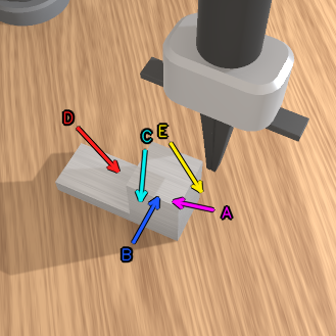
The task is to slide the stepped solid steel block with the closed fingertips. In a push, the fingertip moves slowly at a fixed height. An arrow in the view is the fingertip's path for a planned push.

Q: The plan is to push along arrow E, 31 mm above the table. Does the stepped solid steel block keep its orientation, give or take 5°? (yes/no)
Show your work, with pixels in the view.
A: The push goes from (171, 143) to (200, 190).
In the view, it goes mostly down.
The center of mass is at (148, 189). Projected to the push's height, it's at (148, 184).
The push's line passes right of the center of mass.
Pushing down, right of the center of mass, turns it clockwise.
Answer: no
